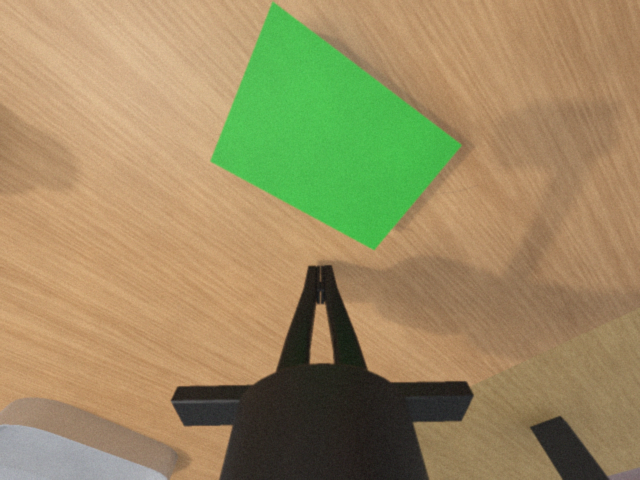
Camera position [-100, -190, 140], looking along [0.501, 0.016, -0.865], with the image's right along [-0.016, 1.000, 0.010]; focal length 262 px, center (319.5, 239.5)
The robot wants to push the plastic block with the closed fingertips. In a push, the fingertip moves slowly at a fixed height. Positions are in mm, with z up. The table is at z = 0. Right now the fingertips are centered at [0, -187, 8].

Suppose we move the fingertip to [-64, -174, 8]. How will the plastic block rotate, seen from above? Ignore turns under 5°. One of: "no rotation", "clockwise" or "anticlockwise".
anticlockwise

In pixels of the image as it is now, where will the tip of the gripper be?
[346, 169]

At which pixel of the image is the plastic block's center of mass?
[332, 145]

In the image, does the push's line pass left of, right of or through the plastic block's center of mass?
Right of it

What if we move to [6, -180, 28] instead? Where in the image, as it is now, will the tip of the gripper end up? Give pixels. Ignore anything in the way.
[331, 302]
